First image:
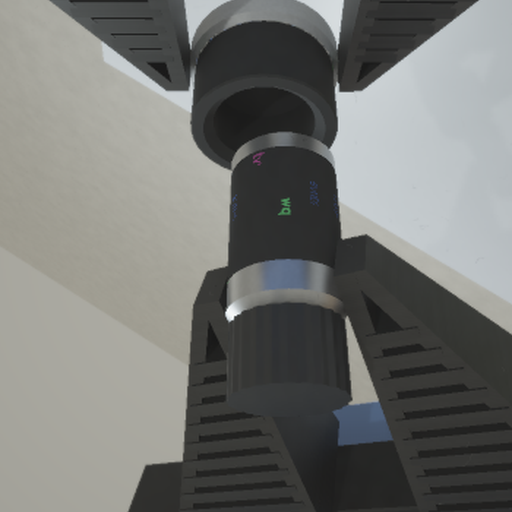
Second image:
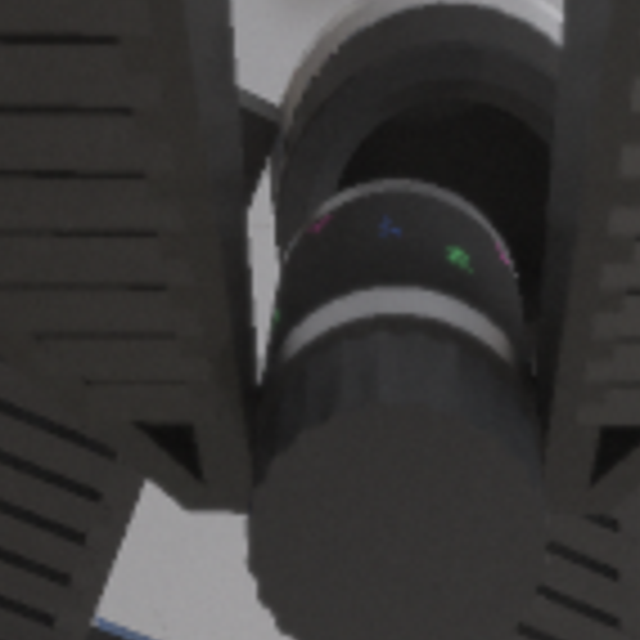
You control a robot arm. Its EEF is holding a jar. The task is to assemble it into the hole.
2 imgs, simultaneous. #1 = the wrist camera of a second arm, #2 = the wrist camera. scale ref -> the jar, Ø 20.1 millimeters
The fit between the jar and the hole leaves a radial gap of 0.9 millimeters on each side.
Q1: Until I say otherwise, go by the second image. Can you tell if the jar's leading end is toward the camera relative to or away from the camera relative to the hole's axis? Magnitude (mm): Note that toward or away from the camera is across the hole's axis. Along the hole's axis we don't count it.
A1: away, 2 mm

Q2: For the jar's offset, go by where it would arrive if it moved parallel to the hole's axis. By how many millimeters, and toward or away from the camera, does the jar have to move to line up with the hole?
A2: 2 mm toward the camera.

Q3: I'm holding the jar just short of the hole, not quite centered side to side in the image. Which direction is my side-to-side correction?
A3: Rightward.

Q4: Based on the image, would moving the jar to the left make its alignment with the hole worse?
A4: Yes

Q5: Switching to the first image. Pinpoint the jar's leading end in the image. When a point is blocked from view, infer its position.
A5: [283, 159]

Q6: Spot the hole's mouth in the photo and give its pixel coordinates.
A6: [264, 132]

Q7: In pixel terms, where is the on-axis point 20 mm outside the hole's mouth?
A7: [264, 209]

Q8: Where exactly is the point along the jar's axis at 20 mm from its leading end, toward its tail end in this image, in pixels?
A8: [285, 247]

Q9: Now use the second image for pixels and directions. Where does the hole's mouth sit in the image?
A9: [452, 239]

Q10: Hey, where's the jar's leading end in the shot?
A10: [397, 299]

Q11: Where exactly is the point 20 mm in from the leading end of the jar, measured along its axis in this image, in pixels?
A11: [397, 388]

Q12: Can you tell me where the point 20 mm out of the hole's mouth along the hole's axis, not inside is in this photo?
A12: [459, 316]

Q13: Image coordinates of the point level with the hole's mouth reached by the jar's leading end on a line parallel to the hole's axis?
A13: [397, 259]

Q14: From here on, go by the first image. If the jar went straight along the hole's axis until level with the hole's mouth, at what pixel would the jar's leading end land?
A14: [282, 119]
